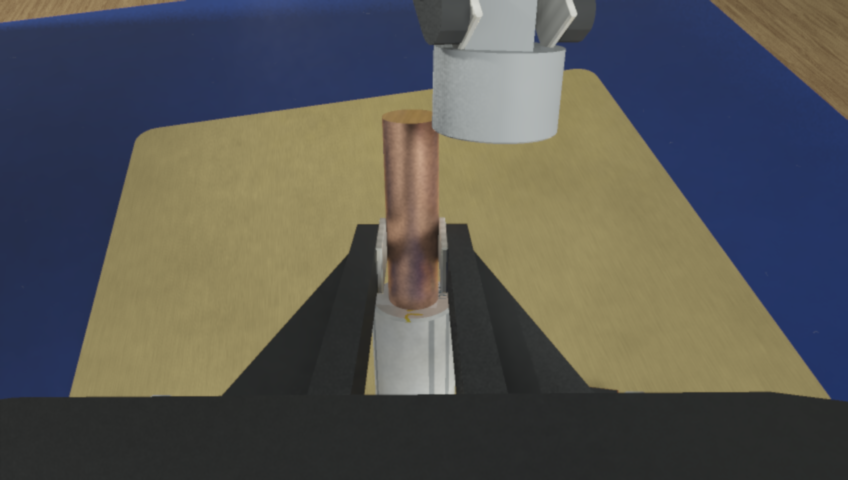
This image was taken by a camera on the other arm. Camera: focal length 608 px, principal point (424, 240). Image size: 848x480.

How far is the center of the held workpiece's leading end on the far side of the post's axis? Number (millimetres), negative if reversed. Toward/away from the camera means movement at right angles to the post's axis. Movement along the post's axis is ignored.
-11.4
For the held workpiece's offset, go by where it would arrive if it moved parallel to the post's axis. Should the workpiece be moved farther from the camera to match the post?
Yes
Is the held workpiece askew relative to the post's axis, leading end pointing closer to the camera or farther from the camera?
Closer
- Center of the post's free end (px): (410, 116)
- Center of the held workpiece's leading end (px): (493, 129)
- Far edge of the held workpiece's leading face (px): (490, 116)
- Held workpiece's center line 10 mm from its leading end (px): (497, 69)
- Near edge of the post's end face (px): (408, 123)
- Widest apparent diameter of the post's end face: 57 px
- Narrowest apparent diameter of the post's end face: 14 px
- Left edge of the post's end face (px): (382, 116)
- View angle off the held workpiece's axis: 77.4 degrees
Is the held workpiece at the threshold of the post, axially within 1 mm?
Yes
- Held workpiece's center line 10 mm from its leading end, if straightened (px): (496, 70)
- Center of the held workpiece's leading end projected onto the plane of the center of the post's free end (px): (493, 132)
